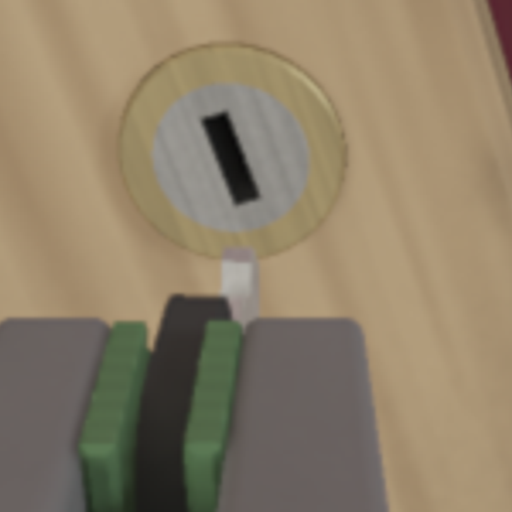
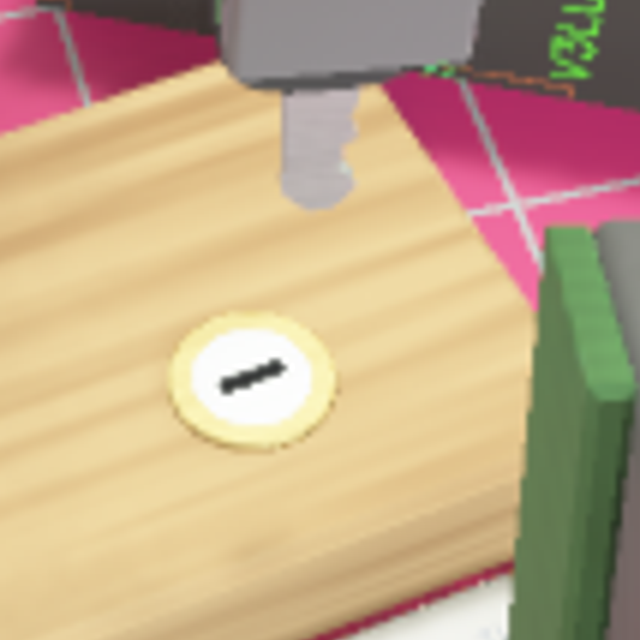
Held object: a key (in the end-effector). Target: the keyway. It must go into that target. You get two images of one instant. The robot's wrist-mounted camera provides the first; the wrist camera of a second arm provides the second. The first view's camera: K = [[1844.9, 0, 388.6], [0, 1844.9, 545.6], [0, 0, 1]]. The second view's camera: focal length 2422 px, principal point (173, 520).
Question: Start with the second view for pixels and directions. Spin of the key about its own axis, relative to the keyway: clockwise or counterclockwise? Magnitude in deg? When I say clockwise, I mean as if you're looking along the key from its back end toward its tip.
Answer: Clockwise, 18°

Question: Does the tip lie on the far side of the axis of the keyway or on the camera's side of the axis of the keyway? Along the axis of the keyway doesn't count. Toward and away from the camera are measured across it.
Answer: Camera's side

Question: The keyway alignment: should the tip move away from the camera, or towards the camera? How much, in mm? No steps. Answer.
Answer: Away, 3.3 mm

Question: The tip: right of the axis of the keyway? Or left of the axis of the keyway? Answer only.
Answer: Right

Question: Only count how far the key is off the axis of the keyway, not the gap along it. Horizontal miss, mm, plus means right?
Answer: 6.4 mm

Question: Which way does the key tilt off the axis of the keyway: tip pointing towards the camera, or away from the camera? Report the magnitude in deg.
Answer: Towards, 1°

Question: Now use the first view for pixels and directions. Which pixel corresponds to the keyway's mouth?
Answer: (231, 158)

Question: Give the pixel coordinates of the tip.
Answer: (245, 277)

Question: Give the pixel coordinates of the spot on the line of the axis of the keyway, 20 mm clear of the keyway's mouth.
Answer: (210, 255)

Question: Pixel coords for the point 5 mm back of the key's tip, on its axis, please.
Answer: (238, 310)

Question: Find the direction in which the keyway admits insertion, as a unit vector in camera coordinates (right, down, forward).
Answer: [0.02, -0.57, 0.82]

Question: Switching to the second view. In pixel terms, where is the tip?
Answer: (317, 203)

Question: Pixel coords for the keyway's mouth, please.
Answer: (251, 376)

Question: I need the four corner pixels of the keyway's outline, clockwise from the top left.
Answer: (213, 380), (280, 356), (289, 372), (223, 397)

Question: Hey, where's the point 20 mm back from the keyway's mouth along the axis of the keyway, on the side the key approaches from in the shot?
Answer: (256, 270)

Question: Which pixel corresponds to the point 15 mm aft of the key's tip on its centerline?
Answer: (322, 103)

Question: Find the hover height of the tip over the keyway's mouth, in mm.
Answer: 35.6 mm

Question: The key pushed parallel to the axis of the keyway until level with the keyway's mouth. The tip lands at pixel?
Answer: (304, 401)

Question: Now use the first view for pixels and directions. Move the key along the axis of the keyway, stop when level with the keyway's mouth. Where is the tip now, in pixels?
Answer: (277, 98)

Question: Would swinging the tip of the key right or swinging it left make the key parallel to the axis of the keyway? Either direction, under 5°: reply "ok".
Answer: ok
